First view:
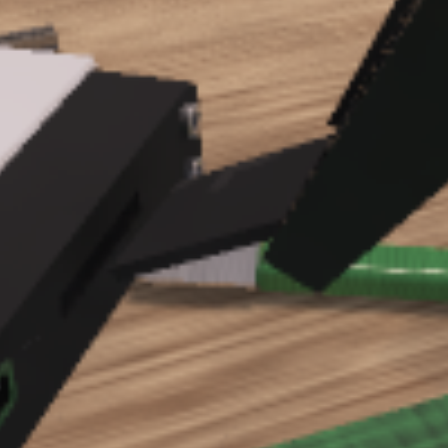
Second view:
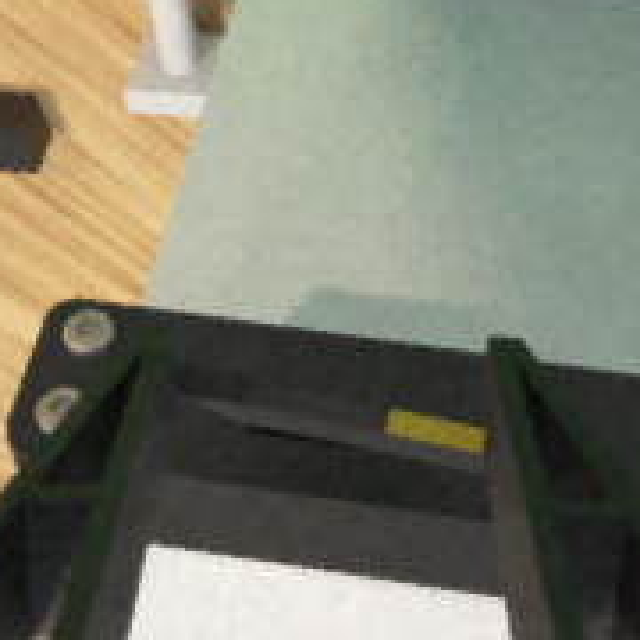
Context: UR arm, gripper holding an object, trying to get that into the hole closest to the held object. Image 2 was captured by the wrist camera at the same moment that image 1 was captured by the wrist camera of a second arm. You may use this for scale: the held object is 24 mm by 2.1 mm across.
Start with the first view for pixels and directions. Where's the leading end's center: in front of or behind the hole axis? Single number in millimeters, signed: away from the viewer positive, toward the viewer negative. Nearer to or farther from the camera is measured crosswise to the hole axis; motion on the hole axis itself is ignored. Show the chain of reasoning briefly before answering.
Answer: The first view: leading end at [149, 229], hole at [102, 252]
The second view: leading end at [361, 435], hole at [380, 433]
Let g be the gap along the axis, d the offset away from the first view's camera, and s the offset downward in the first view
s ≈ -4.2 mm
In the first view it looks 5.4 mm out along the axis: 0.93 g + 0.38 d + 0.01 s = 5.4
In the second view it looks -1.8 mm across the axis (right is positive): -0.73 d + 0.68 s = -1.8
Solving: g = 6.4 mm, d = -1.4 mm
Answer: -1.4
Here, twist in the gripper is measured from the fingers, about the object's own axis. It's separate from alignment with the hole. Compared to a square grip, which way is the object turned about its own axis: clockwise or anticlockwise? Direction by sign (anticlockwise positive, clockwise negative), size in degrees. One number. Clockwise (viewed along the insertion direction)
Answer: -11
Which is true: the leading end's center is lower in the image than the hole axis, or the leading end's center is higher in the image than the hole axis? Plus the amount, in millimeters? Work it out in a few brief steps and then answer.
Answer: Leading end at [149, 229], hole at [102, 252]
Gap along the axis ≈ 6.5 mm
Pushed straight in, it lands at [103, 220]
Its miss has a component of 31.7 px toward the top of the picture
Scale that way ≈ 7.48 px/mm
Offset = 31.7 / 7.48 = 4.2 mm
Answer: 4.2 mm higher
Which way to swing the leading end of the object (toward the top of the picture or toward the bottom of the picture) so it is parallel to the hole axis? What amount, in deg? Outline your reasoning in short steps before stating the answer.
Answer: Leading end at [149, 229]
20 mm back along its center line: [281, 190]
If it were straight, that would be at [296, 257]
The difference has a component of 61.5 px toward the top of the picture
At about 8.02 px/mm, that's 61.5 / 8.02 = 7.7 mm
Its rear end leans asin(7.7 / 20) = 23° that way, so its leading end points toward the bottom of the picture
Answer: 23 deg up
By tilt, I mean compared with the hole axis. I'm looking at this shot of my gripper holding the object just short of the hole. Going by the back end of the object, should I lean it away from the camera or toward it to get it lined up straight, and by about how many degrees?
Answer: Away from the camera, 15°
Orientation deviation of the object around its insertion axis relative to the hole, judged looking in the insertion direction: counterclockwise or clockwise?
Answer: clockwise
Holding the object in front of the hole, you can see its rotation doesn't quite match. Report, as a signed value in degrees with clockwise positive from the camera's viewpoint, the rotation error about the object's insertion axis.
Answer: +5 degrees
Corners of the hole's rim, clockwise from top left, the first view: [138, 188], [140, 213], [62, 323], [58, 297]
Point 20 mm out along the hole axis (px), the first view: [244, 280]
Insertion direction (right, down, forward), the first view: [-0.89, -0.24, 0.38]
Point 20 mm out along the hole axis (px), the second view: [388, 319]
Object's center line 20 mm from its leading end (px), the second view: [338, 419]
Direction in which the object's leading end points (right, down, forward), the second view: [0.10, 0.25, 0.96]
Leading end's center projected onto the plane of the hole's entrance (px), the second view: [360, 469]
